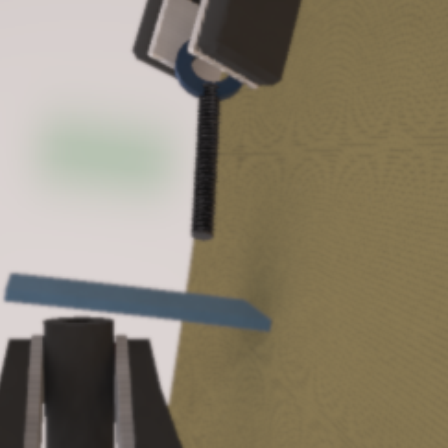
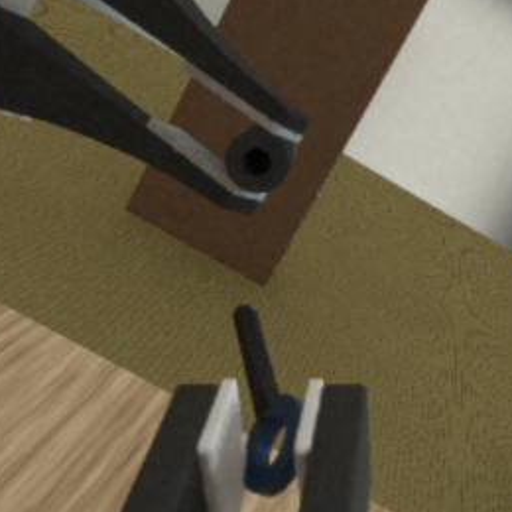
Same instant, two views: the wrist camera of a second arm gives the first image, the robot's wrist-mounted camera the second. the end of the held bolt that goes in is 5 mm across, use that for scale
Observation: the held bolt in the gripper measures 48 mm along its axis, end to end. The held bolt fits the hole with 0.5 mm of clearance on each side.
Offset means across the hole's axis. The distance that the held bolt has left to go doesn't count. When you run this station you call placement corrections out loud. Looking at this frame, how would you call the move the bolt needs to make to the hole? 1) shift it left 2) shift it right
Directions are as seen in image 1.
1
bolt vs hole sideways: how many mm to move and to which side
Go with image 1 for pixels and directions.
23.9 mm, left
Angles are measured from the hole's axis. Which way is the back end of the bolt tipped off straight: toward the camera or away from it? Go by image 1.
The back end is tipped away from the camera.
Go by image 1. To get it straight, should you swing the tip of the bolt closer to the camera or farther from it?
farther
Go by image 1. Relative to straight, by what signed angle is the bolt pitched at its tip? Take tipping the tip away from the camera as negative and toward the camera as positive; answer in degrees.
+19.8°
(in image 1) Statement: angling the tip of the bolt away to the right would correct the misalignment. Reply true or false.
true
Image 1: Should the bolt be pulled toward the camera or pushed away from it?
pulled
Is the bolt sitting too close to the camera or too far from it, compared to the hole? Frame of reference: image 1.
Too far
